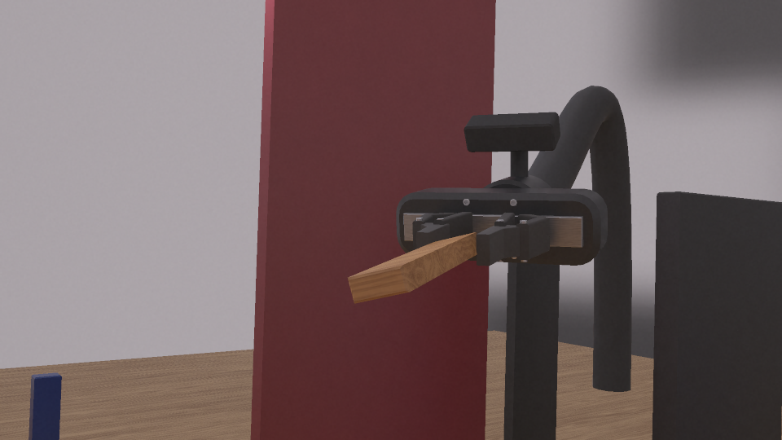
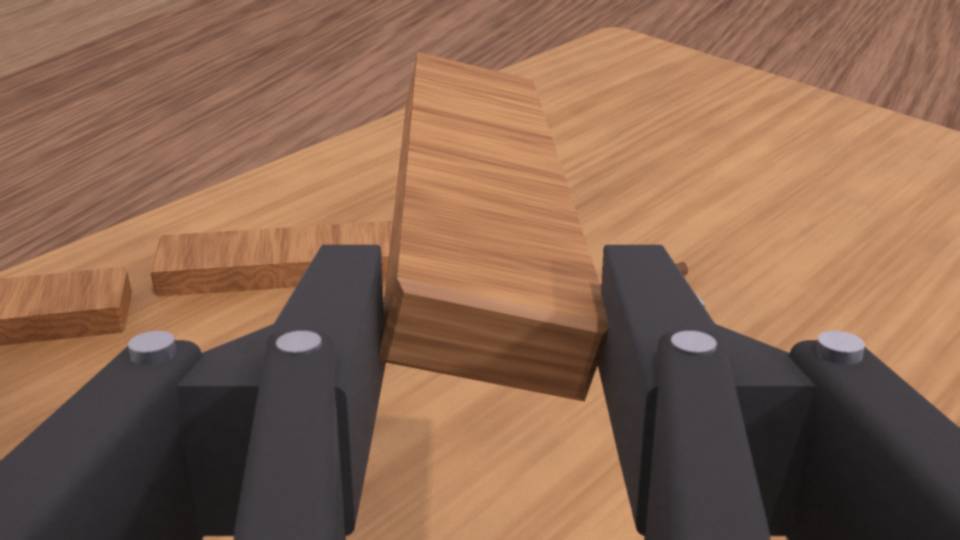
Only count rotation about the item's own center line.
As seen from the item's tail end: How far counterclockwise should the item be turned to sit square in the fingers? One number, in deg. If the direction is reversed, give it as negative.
14

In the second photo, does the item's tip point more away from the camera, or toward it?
Away

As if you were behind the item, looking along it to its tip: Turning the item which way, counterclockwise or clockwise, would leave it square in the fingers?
Counterclockwise
